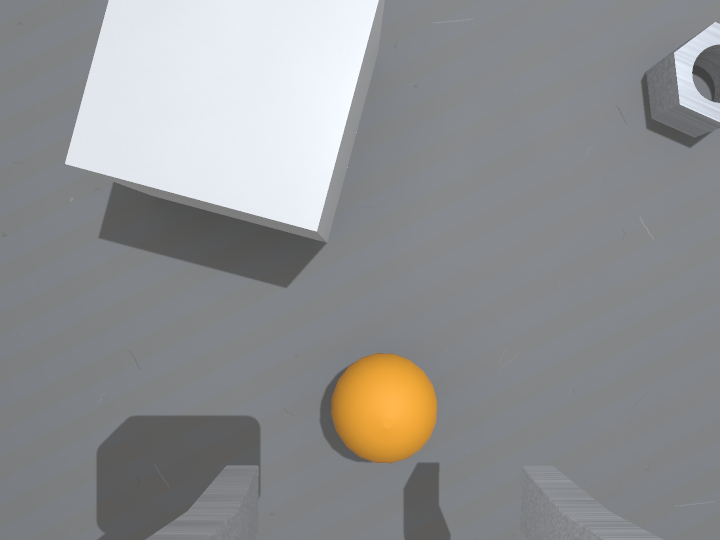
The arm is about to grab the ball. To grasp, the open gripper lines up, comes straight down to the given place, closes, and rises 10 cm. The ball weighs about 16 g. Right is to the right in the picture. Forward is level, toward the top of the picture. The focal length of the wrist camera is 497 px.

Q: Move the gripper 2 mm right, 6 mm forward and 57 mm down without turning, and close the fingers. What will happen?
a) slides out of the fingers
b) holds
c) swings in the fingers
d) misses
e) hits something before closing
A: b
